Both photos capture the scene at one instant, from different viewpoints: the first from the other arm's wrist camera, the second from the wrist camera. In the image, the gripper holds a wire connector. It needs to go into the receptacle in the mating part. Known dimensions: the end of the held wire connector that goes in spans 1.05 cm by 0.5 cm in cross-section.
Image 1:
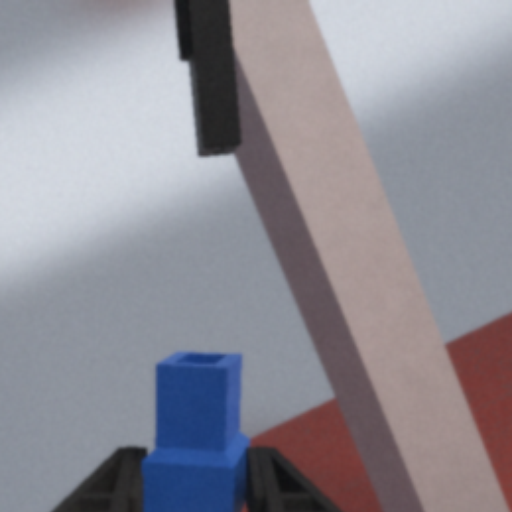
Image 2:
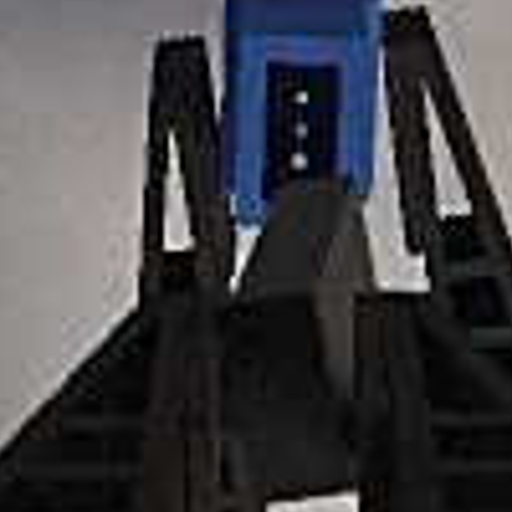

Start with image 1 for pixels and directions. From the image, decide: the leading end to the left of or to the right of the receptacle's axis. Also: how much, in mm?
Right, 1.8 mm
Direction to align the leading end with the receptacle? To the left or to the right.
Left
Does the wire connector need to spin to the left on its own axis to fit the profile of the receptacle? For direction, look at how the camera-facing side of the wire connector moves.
Yes
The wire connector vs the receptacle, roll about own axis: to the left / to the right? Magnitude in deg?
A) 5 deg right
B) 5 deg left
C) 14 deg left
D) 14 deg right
D
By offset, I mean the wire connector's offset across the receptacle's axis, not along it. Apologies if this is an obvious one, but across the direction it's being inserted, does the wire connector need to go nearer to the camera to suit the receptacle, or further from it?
further
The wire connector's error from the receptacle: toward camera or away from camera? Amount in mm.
Toward camera, 0.7 mm.
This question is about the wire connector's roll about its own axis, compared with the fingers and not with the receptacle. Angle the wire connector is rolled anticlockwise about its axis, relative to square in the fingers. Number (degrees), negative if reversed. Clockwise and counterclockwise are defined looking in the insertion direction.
11
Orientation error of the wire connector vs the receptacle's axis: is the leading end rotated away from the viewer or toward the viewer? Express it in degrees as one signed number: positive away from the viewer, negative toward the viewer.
-1
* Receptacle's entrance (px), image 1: (201, 358)
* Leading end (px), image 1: (218, 152)
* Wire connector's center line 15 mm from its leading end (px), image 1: (207, 28)
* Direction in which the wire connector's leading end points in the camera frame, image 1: [0.10, 0.97, 0.24]
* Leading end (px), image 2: (333, 253)
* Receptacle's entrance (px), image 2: (301, 135)
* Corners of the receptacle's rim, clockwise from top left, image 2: (266, 61), (341, 64), (335, 206), (261, 204)
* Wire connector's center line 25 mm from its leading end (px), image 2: (287, 395)
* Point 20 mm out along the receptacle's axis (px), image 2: (303, 213)
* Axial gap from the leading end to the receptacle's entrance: 27.4 mm
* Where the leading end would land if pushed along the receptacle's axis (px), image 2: (325, 141)
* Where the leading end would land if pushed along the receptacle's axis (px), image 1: (213, 359)
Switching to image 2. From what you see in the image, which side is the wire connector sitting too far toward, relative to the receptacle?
The right
